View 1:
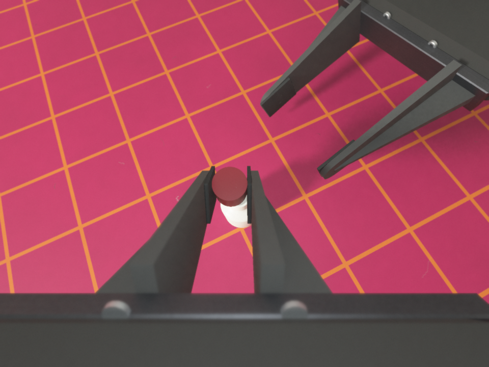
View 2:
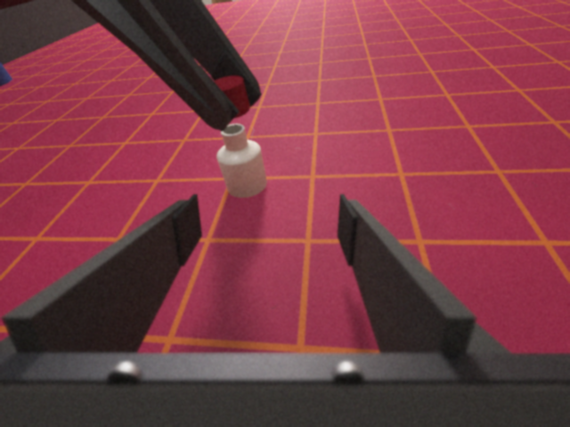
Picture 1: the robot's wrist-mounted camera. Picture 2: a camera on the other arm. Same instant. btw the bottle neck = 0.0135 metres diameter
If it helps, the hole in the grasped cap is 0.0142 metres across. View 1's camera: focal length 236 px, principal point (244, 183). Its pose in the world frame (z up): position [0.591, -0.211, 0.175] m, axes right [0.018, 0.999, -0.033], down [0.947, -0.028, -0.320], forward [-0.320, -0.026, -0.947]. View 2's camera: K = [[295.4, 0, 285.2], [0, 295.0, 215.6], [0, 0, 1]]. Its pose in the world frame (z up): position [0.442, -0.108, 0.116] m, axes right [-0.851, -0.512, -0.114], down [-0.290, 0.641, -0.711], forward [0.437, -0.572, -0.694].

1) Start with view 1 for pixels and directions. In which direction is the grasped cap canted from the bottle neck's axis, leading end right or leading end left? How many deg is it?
Left, 1°

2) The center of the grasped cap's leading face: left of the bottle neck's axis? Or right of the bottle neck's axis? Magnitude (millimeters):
Left, 3.7 mm

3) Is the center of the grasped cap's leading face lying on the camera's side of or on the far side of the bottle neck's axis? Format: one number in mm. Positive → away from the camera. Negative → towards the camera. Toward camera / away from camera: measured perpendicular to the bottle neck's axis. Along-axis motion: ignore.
1.5

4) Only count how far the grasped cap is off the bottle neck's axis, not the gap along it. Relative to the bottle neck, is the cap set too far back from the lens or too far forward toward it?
Too far back from the lens, 1.5 mm.

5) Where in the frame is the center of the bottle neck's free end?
(239, 196)

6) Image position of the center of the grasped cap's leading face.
(231, 191)

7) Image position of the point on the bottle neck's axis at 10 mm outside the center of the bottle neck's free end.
(238, 191)

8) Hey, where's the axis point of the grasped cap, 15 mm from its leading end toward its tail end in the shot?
(229, 183)

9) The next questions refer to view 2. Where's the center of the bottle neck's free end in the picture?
(232, 129)

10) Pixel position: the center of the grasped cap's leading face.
(234, 111)

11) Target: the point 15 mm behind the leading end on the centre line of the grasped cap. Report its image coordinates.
(226, 83)

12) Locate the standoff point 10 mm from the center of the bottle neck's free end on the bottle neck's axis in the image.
(228, 112)

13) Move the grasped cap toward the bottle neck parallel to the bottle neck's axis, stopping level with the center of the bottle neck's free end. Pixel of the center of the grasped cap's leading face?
(237, 126)

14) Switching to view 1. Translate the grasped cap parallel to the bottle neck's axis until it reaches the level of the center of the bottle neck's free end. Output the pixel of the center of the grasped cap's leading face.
(232, 195)
